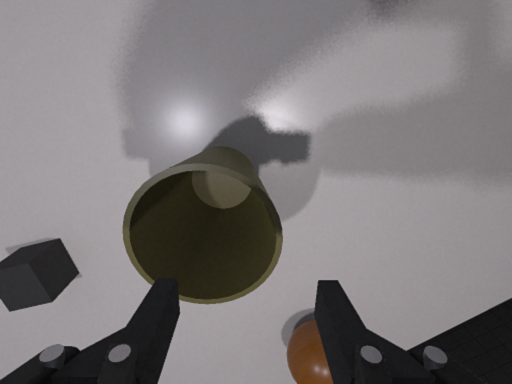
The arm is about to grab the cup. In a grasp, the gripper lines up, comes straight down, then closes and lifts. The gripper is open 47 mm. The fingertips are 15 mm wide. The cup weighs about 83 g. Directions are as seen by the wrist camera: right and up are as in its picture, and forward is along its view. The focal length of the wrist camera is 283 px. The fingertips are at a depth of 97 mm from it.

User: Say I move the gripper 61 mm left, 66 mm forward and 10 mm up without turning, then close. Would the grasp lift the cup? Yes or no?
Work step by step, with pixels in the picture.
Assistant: Open fingertips: [104, 237] and [186, 238]
Their height above the table: 96 mm
Way in: clear.
The fingers overlap it by 11 mm from their tips.
Width at the pads: 6 mm
Once gripped, the pads press on it head-on.
Weight: about 83 g
Center of mass: [215, 201], 40 mm horizontally from the middle of where it's gripped
The pads can hold that.
Answer: Yes

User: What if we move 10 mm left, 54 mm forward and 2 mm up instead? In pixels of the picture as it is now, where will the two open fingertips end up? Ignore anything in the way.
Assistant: [186, 255] and [274, 256]

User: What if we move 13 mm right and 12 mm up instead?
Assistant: [217, 261] and [354, 263]

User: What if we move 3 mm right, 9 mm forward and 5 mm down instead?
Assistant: [192, 300] and [318, 301]
